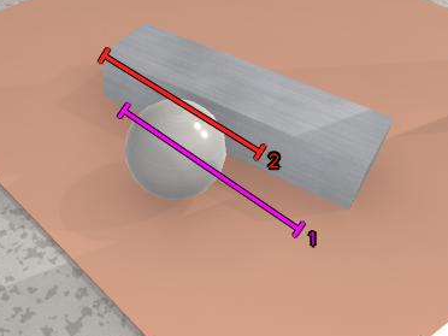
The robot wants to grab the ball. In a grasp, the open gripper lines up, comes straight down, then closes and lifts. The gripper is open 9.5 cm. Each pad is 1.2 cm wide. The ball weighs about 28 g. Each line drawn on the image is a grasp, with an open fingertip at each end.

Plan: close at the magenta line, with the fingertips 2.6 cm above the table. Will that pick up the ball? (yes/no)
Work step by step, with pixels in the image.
Open fingertips: (123, 110) and (298, 229)
Way in: clear.
The fingers overlap it by 1.8 cm from their tips.
Width at the pads: 4.3 cm
Once gripped, the pads press on it about 10° from head-on.
Weight: about 28 g
Center of mass: (175, 149), 0.2 cm horizontally from the middle of where it's gripped
The pads can hold that.
Answer: yes
